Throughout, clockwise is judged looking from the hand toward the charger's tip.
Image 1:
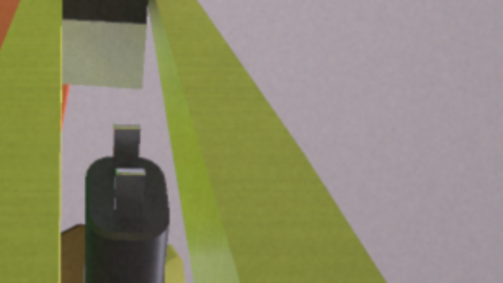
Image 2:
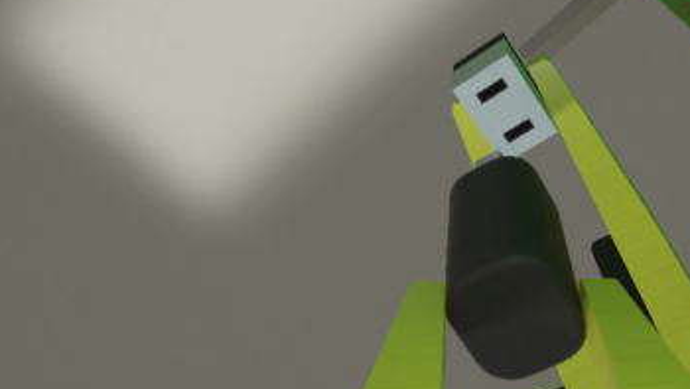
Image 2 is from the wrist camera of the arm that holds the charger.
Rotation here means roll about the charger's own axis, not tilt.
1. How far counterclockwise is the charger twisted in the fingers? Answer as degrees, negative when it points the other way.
29
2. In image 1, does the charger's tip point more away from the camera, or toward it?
toward
